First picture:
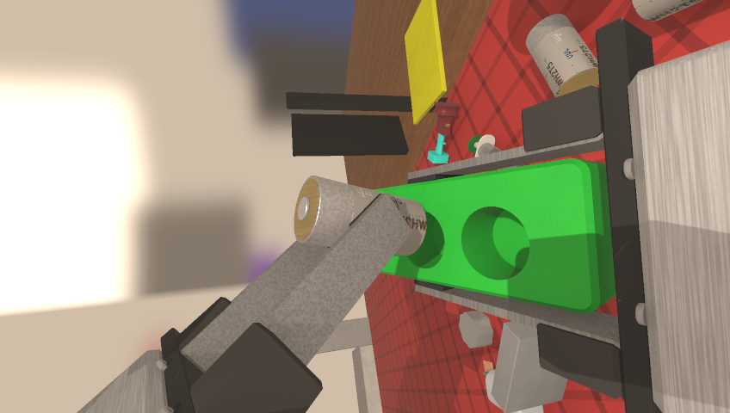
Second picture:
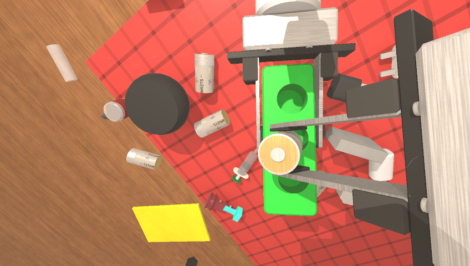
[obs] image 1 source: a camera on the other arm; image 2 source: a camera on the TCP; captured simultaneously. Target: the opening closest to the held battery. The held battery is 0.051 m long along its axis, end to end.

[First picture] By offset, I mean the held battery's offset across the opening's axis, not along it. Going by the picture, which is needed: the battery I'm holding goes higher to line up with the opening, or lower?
lower
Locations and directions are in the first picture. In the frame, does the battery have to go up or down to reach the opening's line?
It has to go down in the frame.
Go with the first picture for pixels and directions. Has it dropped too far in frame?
No
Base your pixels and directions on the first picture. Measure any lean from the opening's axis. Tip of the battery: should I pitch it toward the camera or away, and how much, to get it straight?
Away, 2.9°
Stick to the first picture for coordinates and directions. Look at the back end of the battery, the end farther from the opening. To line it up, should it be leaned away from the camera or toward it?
Toward it
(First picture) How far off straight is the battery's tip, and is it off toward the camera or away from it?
2.9°, toward the camera
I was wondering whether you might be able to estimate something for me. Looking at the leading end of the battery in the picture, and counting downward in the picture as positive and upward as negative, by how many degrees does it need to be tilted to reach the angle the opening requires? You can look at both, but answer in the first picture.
-12.8°
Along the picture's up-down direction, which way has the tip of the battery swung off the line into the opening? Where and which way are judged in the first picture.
Downward
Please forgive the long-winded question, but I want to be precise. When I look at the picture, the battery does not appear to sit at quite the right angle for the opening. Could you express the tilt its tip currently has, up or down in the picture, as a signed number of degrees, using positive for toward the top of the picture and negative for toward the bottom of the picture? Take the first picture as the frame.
-12.8°
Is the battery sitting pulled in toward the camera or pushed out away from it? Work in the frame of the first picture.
Pushed out away from the camera, 4.8 mm.
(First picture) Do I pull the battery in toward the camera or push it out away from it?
Pull it in toward the camera, 4.8 mm.
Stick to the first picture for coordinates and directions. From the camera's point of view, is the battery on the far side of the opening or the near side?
The far side
